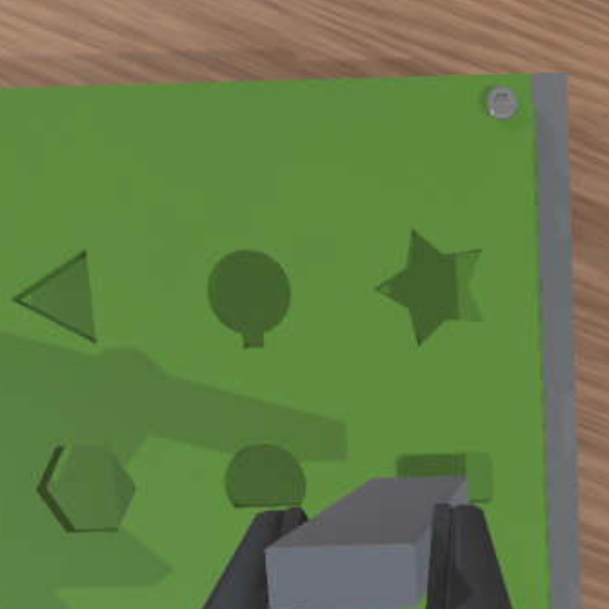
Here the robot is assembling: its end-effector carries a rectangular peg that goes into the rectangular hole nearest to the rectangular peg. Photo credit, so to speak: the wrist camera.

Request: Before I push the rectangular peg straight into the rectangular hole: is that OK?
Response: Yes. It's lined up and straight, so guide it straight in.
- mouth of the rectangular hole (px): (444,479)
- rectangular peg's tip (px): (419,498)
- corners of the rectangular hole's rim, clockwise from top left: (394,456), (490,453), (492,502), (397,504)
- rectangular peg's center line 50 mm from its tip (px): (341,577)
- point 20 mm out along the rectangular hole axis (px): (427,497)
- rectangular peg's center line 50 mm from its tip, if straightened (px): (341,578)
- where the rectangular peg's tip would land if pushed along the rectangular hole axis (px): (440,477)
